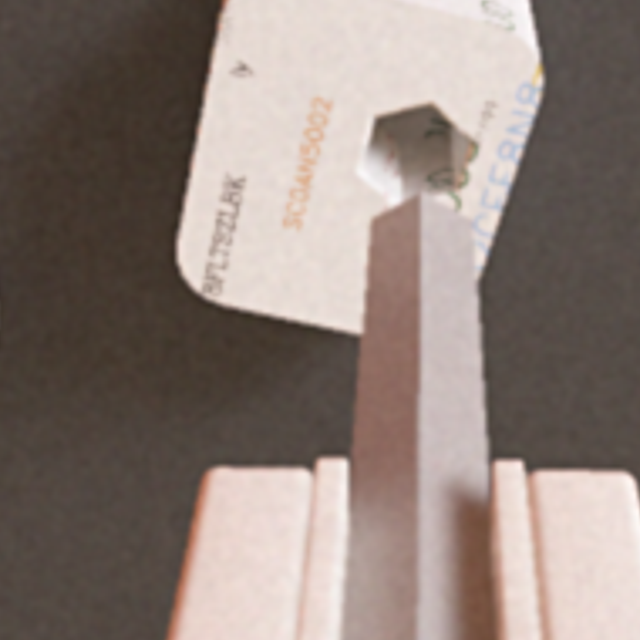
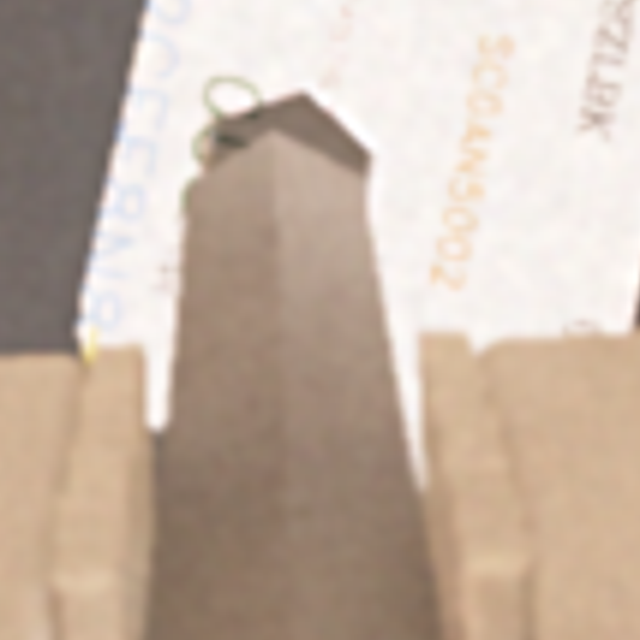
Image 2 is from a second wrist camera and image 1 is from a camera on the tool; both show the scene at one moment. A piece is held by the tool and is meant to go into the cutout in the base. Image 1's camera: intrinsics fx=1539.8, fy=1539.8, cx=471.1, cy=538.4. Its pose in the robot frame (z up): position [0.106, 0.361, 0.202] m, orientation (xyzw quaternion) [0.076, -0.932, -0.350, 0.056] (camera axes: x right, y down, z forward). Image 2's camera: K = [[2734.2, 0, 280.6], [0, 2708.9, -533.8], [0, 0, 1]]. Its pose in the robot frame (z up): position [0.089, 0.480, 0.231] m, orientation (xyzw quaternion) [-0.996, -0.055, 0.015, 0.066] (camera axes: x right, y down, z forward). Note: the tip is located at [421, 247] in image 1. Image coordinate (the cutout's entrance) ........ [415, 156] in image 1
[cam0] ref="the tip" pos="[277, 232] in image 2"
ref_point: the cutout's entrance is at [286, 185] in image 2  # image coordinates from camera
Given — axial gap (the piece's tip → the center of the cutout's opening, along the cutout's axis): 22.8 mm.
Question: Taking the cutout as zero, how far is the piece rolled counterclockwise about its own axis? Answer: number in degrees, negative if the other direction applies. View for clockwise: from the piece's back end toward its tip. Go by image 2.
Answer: +15
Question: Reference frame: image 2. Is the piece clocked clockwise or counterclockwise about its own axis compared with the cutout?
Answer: Counterclockwise
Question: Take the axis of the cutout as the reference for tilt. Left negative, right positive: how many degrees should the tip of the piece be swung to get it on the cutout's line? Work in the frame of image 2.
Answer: 2°
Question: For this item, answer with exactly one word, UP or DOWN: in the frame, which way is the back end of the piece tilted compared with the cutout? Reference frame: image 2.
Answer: DOWN
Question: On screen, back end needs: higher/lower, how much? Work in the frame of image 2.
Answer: Higher, 6°
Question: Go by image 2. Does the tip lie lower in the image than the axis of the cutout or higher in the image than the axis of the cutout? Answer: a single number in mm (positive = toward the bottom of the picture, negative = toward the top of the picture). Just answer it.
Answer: 0
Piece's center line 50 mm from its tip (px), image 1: [419, 478]
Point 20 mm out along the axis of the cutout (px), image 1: [419, 236]
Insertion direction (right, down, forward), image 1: [-0.05, -0.66, 0.75]
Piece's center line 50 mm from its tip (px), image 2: [287, 497]
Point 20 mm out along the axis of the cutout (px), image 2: [280, 223]
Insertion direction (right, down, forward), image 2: [0.02, 0.13, 0.99]
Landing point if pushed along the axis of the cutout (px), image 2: [284, 188]
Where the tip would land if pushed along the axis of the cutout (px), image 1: [416, 154]
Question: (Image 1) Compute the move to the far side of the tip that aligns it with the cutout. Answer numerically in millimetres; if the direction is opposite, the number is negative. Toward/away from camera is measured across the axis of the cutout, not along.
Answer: 0
